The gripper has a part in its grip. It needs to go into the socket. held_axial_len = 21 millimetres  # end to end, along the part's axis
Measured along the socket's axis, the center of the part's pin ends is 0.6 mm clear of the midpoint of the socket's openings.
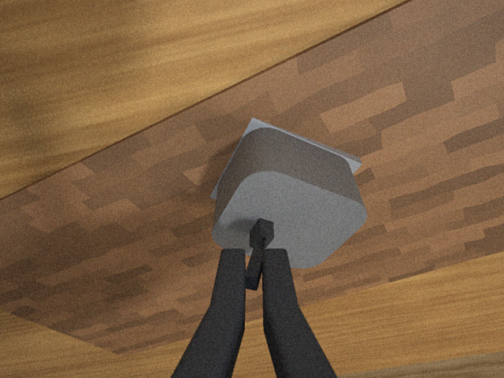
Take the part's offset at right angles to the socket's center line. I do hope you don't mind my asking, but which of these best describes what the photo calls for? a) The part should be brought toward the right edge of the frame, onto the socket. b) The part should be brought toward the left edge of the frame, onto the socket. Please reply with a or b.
b
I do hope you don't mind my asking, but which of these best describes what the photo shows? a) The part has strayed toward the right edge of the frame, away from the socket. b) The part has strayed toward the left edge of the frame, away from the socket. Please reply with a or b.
a
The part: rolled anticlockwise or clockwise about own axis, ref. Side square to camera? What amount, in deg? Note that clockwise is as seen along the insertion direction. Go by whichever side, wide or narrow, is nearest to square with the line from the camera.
Unclear from this view: probably between 15° clockwise and 20° anticlockwise. A closer look or another angle would help.
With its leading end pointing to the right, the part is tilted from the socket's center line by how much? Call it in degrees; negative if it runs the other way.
14
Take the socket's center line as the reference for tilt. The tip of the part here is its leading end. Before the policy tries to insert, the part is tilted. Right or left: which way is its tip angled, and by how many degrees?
Right, 14 degrees
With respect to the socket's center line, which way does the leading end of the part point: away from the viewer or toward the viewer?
away
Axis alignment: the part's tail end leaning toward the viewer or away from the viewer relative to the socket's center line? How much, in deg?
8° toward
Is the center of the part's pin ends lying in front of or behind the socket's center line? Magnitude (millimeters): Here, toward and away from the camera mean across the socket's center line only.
1.4 mm in front
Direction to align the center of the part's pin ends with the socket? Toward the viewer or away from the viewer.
away
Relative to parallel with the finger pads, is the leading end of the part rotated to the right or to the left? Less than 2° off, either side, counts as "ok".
right
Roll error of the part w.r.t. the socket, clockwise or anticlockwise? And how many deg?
Hard to tell from this view: somewhere between 8° anticlockwise and 43° anticlockwise. I'd look again from closer, or from another side.
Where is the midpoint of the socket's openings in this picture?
[261, 242]
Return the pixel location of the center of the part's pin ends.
[263, 241]
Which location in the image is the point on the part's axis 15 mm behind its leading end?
[254, 269]
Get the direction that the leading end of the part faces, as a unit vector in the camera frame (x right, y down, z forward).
[0.24, -0.54, 0.81]
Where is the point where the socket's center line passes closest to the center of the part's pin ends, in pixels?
[261, 243]
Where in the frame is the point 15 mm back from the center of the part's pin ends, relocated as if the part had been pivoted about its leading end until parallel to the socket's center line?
[264, 273]
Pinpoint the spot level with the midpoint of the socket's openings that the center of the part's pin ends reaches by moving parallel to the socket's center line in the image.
[263, 240]
